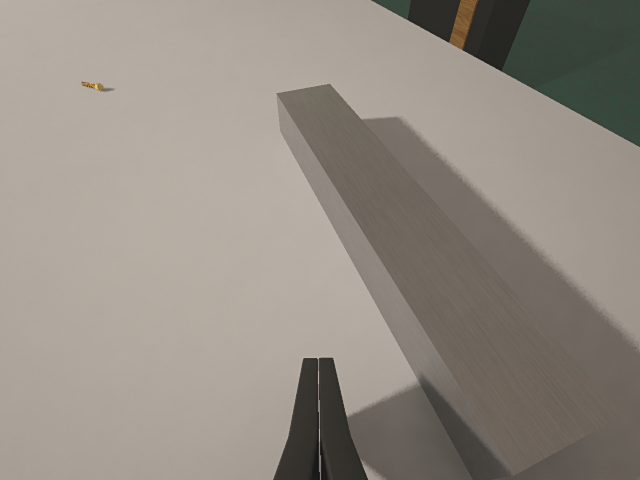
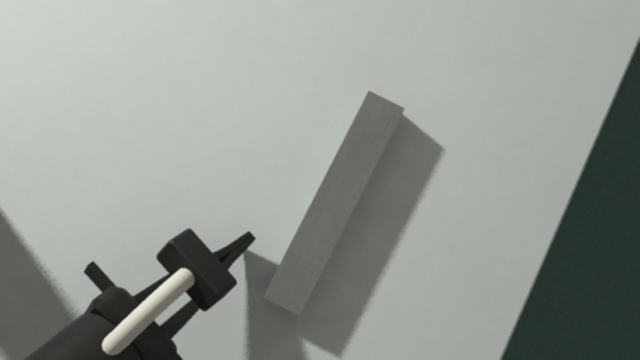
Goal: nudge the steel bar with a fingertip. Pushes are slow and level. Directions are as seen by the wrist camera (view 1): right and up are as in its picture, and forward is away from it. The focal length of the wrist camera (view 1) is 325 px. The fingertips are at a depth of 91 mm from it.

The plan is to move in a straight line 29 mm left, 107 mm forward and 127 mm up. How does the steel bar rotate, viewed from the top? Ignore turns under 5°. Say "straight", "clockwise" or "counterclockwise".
straight

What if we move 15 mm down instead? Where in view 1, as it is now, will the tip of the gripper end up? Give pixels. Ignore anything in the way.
(318, 447)

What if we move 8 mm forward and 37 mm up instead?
(318, 258)

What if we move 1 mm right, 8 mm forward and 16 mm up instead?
(322, 328)

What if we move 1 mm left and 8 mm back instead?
(312, 408)
